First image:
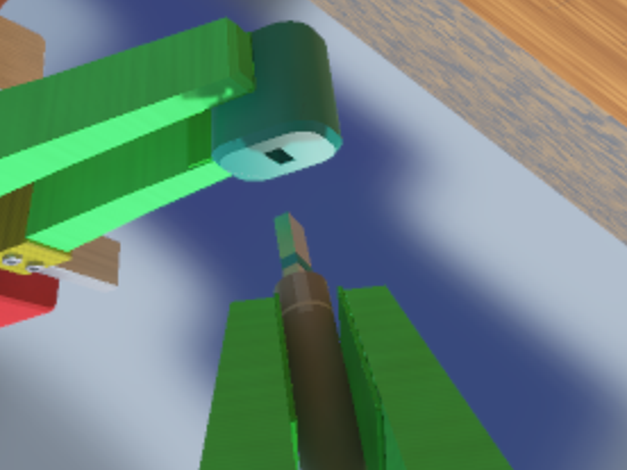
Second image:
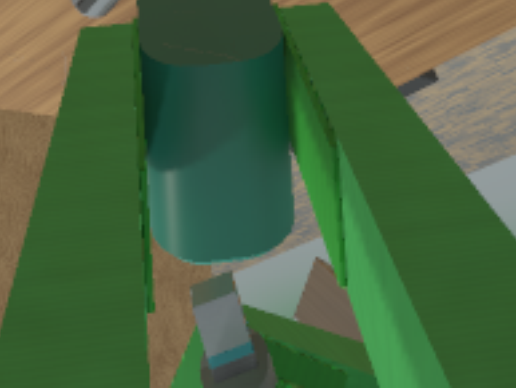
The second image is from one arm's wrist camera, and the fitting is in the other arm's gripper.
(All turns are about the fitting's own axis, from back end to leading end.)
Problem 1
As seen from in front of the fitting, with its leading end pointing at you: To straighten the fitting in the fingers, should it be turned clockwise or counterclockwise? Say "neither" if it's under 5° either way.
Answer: counterclockwise
